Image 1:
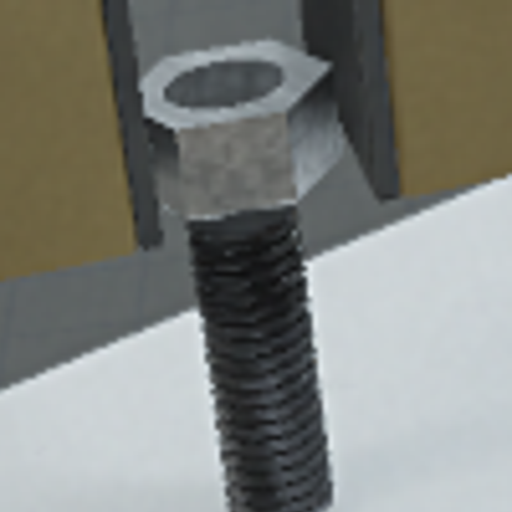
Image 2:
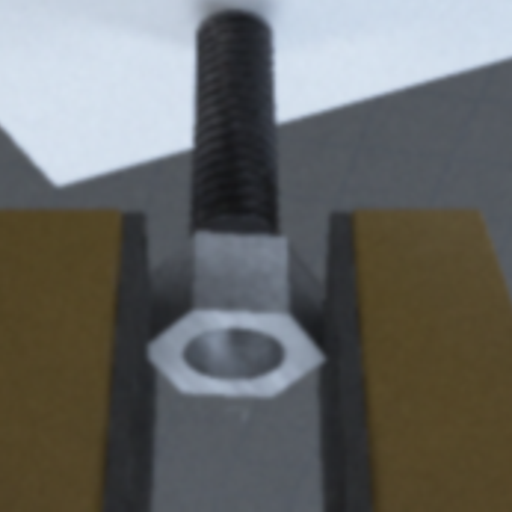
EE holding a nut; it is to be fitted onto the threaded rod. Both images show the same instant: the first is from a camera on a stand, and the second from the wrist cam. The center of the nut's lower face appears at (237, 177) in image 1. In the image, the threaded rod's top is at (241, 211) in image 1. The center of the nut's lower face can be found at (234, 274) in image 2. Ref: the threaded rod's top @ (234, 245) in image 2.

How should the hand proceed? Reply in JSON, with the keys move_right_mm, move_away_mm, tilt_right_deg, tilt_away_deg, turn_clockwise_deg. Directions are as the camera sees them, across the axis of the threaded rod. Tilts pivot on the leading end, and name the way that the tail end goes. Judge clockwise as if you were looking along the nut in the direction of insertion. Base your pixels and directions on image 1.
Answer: {"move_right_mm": 0.0, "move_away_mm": 0.1, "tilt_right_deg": 0, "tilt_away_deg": 0, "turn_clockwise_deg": 0}
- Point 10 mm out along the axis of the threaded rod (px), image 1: (216, 26)
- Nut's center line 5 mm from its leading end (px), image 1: (224, 85)
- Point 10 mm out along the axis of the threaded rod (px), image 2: (234, 404)
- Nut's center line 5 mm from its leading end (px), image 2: (234, 353)
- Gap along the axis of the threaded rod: 1.9 mm
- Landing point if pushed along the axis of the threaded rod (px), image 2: (234, 246)
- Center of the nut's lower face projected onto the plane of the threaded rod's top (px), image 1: (241, 212)
